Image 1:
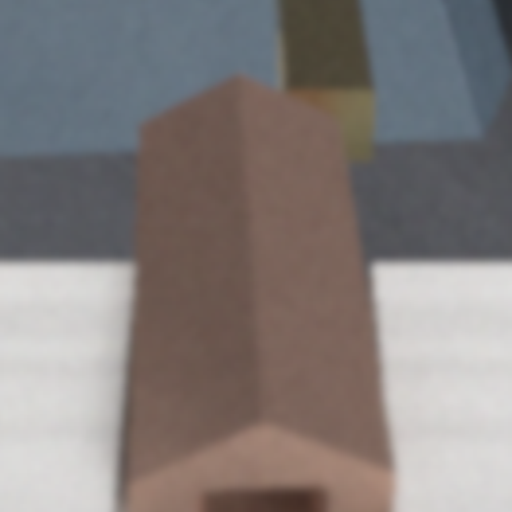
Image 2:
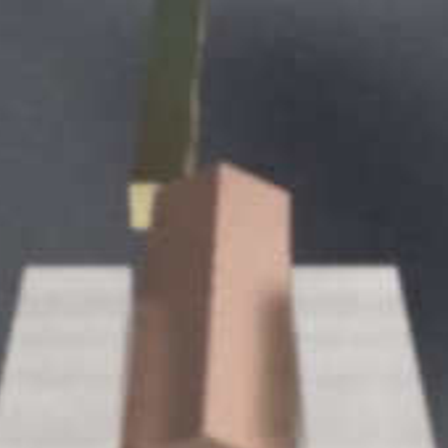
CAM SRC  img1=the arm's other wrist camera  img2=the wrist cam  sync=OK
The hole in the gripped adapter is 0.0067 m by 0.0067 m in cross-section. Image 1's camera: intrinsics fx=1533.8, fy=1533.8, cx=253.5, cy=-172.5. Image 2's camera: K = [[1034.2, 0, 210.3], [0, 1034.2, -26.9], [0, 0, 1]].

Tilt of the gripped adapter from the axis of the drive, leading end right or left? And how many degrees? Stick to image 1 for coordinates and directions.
Left, 1 degree
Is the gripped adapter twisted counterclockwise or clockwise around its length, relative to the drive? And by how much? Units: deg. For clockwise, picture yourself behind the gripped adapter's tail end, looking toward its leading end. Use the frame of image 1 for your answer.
0 degrees
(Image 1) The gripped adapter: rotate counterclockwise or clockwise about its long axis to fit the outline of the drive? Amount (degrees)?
0 degrees
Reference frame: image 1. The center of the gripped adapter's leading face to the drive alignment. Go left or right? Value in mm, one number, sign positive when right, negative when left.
6
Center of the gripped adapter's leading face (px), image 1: [239, 164]
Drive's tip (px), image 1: [329, 126]
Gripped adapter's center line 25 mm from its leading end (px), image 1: [258, 455]
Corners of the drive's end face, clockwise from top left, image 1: [284, 90], [376, 88], [373, 162], [284, 163]
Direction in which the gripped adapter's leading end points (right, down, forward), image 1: [-0.05, -0.44, 0.90]
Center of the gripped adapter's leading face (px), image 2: [220, 217]
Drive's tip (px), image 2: [160, 206]
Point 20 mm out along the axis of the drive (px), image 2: [146, 366]
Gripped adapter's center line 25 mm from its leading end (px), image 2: [208, 436]
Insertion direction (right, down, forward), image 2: [0.02, -0.53, 0.85]
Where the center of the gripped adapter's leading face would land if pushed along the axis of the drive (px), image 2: [221, 199]
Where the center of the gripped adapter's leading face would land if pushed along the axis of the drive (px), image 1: [238, 141]
